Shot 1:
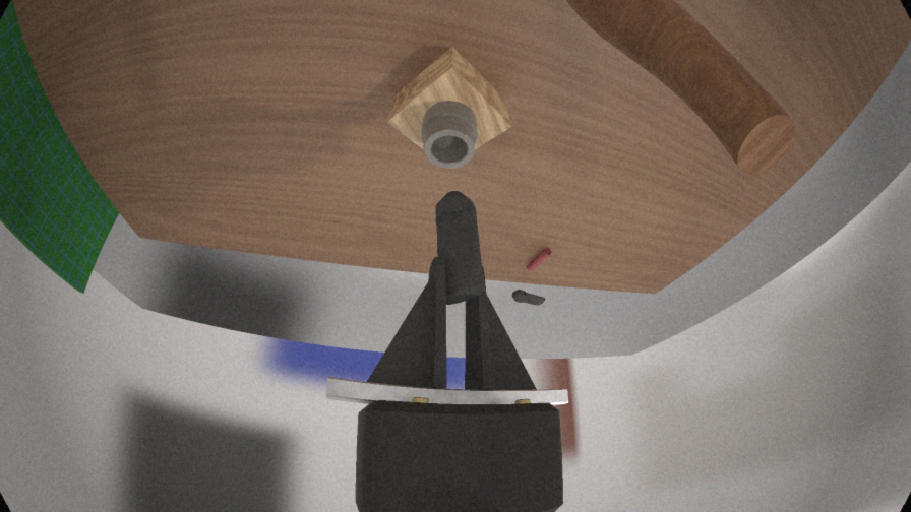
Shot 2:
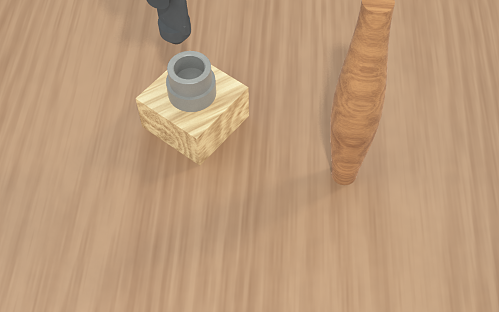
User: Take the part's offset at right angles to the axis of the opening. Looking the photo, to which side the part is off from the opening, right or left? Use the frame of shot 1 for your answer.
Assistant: Right

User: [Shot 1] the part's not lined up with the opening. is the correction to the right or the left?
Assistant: to the left

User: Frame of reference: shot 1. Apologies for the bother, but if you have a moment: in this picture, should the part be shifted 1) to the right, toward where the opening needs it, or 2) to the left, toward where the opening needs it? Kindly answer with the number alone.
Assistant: 2

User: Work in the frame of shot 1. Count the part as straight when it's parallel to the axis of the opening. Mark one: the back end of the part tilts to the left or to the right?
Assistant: right

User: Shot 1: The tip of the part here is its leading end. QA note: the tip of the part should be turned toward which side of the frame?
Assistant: Right

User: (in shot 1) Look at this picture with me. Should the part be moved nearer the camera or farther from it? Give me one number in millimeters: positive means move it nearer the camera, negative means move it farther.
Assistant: +4.9 mm
